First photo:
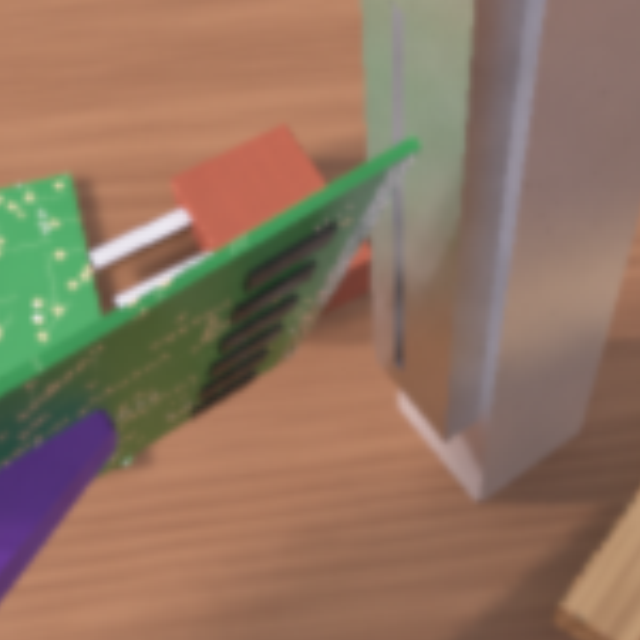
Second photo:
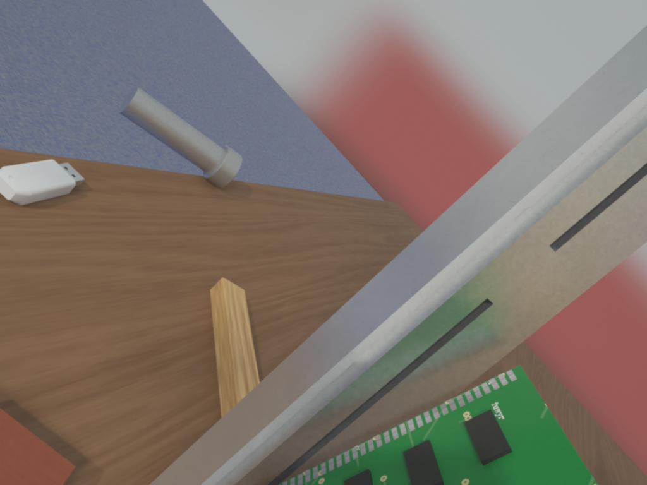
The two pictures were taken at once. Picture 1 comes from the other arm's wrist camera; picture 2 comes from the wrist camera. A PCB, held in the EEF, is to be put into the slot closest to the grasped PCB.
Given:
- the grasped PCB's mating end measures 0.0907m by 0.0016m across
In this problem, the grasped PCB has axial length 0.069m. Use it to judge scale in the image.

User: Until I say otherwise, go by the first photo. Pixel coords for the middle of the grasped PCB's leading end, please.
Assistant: (342, 267)

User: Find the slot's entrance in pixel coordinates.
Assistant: (397, 223)

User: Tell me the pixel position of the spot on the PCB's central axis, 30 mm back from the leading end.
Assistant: (160, 378)

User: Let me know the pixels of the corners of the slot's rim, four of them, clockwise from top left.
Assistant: (391, 11), (402, 23), (402, 367), (394, 358)

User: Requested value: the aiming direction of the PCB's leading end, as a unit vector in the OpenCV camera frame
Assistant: [0.79, -0.52, 0.33]

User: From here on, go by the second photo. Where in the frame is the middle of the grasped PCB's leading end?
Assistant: (337, 457)

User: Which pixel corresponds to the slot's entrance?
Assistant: (344, 424)

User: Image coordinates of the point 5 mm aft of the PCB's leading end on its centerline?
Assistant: (339, 473)

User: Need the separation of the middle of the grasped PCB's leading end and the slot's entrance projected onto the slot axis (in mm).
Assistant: 9.5 mm

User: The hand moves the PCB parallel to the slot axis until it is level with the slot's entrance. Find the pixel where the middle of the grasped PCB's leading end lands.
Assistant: (337, 429)

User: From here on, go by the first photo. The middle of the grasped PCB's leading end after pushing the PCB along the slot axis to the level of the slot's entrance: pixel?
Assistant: (397, 232)

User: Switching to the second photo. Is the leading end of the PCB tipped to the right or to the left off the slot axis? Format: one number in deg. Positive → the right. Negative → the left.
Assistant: -3

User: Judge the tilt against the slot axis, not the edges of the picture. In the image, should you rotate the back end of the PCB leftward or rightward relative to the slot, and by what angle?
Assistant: Leftward, 3°

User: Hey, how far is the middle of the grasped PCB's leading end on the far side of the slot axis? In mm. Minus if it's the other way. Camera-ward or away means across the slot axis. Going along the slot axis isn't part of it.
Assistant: 1.7

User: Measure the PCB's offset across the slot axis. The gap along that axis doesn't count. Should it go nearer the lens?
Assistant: Yes

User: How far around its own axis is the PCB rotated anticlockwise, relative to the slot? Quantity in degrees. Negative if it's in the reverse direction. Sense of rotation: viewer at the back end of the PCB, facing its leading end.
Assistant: -17

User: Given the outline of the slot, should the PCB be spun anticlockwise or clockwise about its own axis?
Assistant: anticlockwise
